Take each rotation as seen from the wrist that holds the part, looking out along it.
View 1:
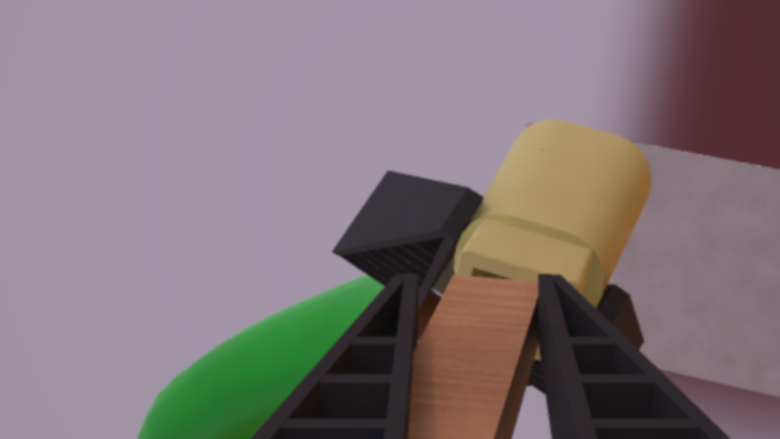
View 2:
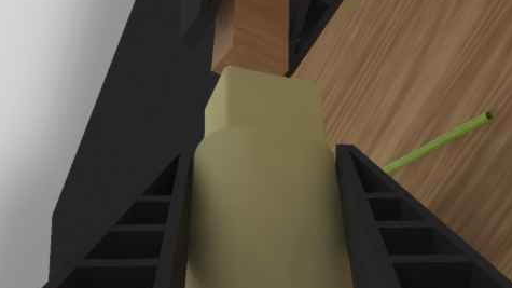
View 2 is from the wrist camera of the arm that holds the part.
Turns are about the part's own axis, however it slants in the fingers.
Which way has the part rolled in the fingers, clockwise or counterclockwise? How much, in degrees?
18 degrees clockwise
